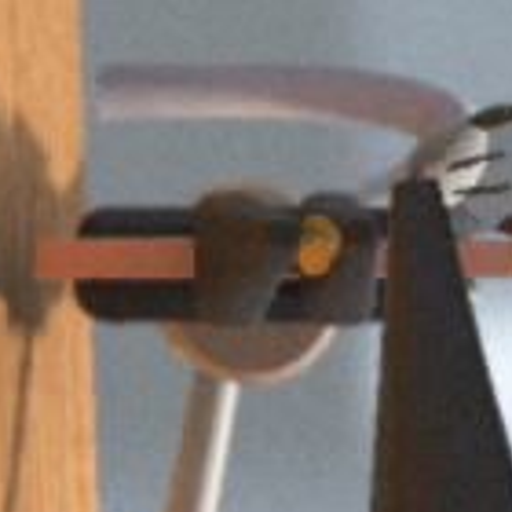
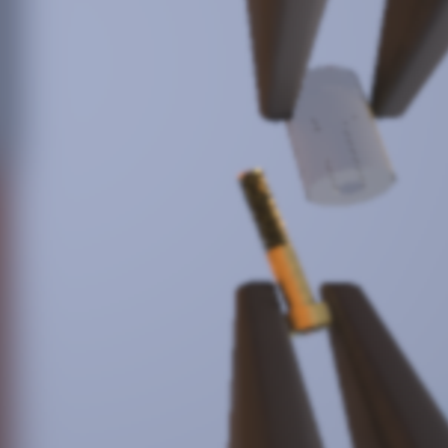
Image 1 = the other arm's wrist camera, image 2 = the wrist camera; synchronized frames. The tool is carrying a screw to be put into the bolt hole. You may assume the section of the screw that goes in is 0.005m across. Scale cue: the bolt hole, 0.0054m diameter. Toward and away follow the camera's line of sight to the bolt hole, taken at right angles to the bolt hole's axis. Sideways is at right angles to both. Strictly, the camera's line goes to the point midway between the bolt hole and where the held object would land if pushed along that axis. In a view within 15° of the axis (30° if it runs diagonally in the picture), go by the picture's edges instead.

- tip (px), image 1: (313, 259)
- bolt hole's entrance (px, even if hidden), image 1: (461, 178)
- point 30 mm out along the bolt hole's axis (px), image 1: (413, 186)
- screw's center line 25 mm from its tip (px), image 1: (318, 239)
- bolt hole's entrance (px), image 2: (350, 188)
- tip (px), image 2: (249, 174)
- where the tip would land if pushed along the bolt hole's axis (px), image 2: (246, 162)
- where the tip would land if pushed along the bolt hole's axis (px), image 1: (316, 259)
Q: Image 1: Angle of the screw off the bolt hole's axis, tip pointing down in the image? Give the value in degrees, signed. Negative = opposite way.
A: +6
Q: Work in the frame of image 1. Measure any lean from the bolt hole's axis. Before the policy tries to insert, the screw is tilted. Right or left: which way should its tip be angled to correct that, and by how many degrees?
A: Right, 10 degrees
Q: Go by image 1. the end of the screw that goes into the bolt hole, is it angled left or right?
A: left
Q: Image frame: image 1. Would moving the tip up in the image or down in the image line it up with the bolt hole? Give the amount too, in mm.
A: up, 12 mm
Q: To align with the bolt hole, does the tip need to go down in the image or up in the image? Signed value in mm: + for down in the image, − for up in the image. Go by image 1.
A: -12
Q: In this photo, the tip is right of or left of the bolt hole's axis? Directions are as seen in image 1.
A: left
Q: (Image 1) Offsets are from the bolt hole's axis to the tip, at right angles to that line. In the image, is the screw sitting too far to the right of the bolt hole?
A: No
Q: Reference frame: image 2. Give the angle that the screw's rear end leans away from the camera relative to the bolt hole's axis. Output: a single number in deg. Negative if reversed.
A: +9
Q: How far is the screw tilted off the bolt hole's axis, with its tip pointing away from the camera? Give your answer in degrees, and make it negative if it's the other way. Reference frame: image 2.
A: -9
